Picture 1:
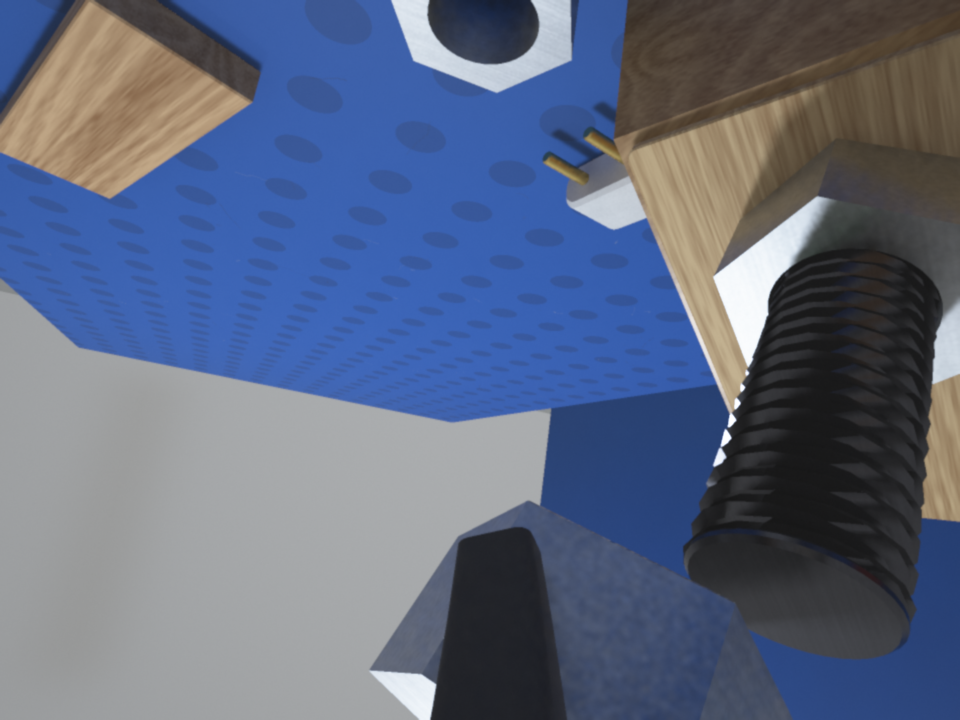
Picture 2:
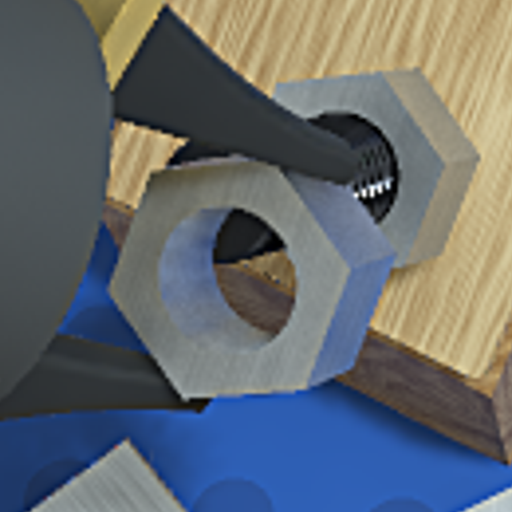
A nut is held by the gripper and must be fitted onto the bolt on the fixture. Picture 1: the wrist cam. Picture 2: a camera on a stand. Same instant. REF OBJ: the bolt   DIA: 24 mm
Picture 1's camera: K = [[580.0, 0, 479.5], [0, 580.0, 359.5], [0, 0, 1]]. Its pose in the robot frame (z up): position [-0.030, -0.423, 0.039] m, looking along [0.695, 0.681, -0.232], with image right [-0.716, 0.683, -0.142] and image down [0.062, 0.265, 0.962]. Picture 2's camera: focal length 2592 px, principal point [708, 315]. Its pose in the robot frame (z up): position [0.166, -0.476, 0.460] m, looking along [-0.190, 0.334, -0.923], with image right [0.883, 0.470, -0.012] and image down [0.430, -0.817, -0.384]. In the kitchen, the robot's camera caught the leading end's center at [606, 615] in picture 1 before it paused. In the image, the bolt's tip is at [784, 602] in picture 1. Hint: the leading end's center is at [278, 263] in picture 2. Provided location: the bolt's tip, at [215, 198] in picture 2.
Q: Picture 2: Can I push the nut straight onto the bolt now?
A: Not yet. Shift the nut 0.0134 m toward the top of the picture and 0.0131 m to the far side. Then slide it straight on.
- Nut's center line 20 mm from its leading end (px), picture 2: [228, 280]
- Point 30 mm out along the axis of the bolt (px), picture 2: [134, 214]
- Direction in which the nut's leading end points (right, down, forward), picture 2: [0.26, -0.16, 0.95]
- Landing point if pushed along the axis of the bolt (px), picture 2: [299, 258]
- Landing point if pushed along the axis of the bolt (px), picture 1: [630, 558]
